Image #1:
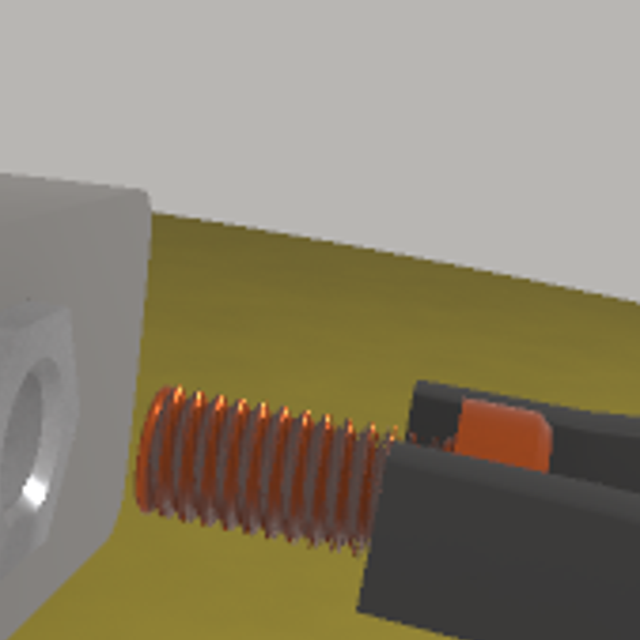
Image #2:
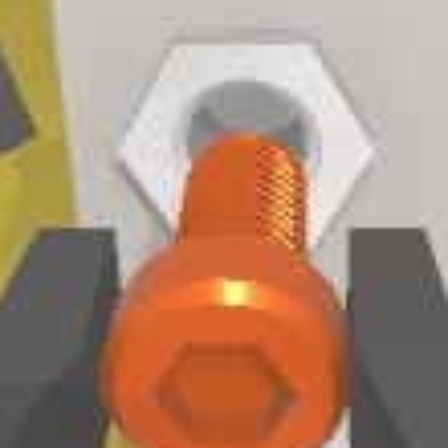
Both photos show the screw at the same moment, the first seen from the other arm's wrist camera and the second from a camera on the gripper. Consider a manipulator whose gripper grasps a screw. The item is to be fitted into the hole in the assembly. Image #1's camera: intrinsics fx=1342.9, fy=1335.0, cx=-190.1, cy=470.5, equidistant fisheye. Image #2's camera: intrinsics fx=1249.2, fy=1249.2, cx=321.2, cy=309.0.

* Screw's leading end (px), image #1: [153, 448]
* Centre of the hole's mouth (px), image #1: [33, 443]
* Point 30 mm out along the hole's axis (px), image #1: [275, 491]
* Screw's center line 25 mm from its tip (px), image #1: [360, 489]
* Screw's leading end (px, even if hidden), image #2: [247, 186]
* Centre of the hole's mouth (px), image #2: [246, 151]
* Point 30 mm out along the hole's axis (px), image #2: [233, 259]
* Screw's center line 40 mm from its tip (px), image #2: [228, 364]
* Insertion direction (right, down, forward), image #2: [0.00, -0.54, 0.84]
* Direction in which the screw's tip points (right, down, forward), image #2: [0.00, -0.54, 0.84]
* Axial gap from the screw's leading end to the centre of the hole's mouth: 15 mm
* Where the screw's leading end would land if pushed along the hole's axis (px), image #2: [253, 138]
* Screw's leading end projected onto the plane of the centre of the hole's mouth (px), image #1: [37, 426]

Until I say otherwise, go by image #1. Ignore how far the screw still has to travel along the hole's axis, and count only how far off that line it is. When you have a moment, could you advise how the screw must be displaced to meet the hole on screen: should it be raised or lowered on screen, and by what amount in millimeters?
Lowered, 2 mm

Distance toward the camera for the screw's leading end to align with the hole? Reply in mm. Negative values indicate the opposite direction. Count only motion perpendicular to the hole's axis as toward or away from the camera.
0
